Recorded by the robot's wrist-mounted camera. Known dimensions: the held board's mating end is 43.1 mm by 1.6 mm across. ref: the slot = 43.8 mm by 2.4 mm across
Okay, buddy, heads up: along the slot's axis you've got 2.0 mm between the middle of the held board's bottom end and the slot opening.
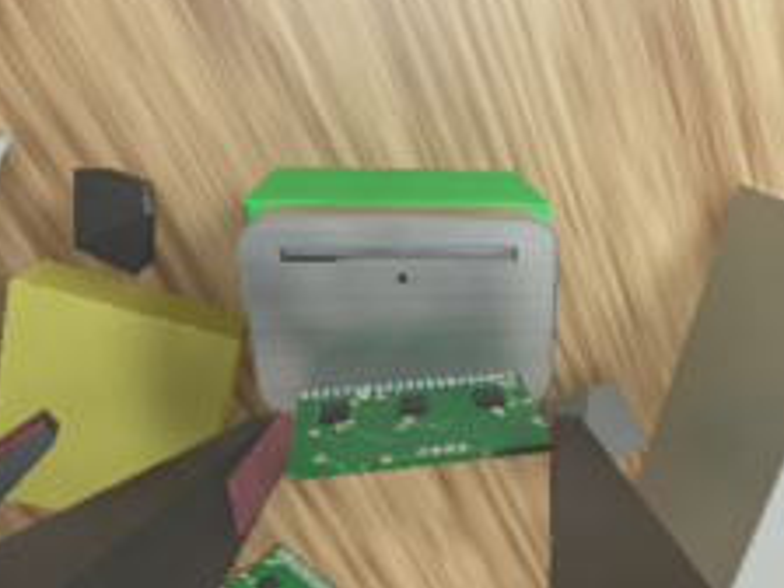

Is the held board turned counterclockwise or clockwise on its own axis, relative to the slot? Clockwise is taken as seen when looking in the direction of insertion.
Counterclockwise
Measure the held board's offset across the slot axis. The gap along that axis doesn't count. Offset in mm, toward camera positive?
-25.5 mm
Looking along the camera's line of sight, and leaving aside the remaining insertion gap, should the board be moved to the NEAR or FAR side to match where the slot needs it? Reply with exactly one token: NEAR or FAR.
NEAR
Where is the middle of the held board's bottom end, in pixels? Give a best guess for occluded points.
[412, 384]
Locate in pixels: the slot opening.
[401, 255]
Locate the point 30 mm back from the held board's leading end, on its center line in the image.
[423, 450]
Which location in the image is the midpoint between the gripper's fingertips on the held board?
[421, 437]
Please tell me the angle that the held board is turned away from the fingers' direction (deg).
14°
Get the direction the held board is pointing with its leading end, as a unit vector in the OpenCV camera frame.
[-0.23, -0.41, 0.88]
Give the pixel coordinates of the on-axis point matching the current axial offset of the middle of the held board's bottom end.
[401, 257]
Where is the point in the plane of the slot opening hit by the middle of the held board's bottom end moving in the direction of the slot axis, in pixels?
[411, 380]
